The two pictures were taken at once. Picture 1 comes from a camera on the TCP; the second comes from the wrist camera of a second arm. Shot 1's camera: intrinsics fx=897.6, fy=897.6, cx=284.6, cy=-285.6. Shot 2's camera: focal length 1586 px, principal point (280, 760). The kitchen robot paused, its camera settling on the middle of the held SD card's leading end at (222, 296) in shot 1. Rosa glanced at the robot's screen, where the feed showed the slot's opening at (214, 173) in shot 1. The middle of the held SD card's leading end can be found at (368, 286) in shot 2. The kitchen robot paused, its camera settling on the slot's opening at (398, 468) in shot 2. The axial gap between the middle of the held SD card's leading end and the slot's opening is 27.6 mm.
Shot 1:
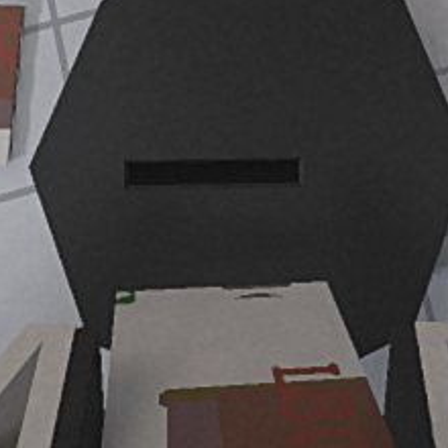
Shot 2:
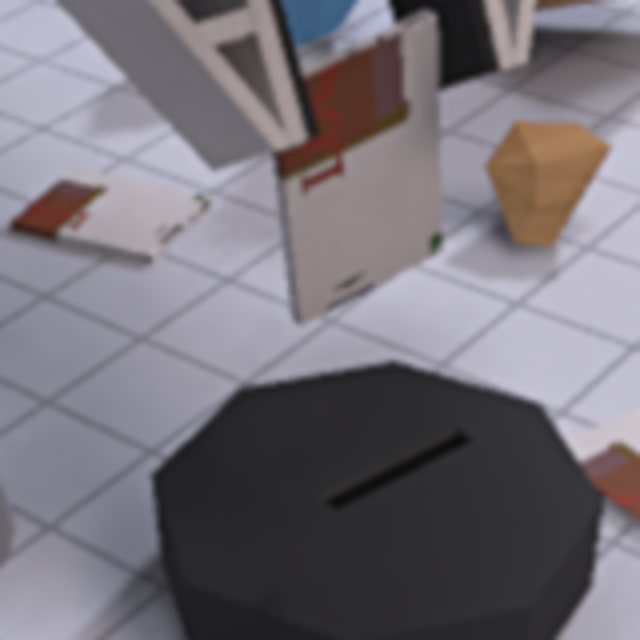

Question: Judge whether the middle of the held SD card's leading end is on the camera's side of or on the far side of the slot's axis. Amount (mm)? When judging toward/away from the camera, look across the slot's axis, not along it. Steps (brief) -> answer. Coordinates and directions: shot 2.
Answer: Shot 2: leading end at (368, 286), slot at (398, 468)
Shot 1: leading end at (222, 296), slot at (214, 173)
Let g be the gap along the axis, d the offset away from shot 2's camera, and s the offset to the right in shot 2
s ≈ -4.4 mm
In shot 2 it looks 23.7 mm out along the axis: 0.8 g + 0.6 d + 0.01 s = 23.7
In shot 1 it looks 2.0 mm across the axis (right is positive): -0.59 d - 0.81 s = 2.0
Solving: g = 27.7 mm, d = 2.7 mm
So: far side, 2.7 mm

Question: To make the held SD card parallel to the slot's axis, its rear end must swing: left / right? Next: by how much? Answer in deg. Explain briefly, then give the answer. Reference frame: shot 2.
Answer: Leading end at (368, 286)
30 mm back along its center line: (353, 66)
If it were straight, that would be at (370, 59)
The difference has a component of 16.9 px left
At about 8.46 px/mm, that's 16.9 / 8.46 = 2.0 mm
Its rear end leans asin(2.0 / 30) = 4° that way, so its leading end points right
So: right, 4°

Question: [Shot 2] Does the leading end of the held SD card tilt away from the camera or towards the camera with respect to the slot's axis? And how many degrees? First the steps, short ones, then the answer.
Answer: Leading end at (368, 286)
30 mm back along its center line: (353, 66)
If it were straight, that would be at (370, 59)
The difference has a component of 5.9 px towards the camera
At about 3.69 px/mm, that's 5.9 / 3.69 = 1.6 mm
Its rear end leans asin(1.6 / 30) = 3° that way, so its leading end points away from the camera
So: away, 3°

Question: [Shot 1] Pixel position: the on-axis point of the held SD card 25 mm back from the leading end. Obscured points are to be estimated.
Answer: (243, 425)

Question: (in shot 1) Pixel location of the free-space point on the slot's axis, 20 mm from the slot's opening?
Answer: (210, 225)

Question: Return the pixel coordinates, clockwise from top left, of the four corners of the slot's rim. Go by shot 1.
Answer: (128, 164), (299, 161), (299, 183), (127, 186)

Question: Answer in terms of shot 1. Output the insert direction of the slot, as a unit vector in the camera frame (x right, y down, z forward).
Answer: [-0.05, 0.18, 0.98]

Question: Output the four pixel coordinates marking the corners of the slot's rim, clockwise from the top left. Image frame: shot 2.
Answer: (323, 497), (456, 430), (470, 439), (336, 507)

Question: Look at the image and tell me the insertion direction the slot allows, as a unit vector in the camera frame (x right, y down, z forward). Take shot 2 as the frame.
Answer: [0.04, 0.68, 0.73]

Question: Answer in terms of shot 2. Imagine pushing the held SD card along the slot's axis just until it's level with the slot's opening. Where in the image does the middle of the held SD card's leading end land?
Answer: (367, 456)

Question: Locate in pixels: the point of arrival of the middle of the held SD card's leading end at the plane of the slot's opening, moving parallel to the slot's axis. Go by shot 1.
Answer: (225, 209)

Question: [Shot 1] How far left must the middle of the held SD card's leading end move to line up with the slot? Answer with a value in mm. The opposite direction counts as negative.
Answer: 1.9

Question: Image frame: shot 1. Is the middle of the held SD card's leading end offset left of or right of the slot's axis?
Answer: right
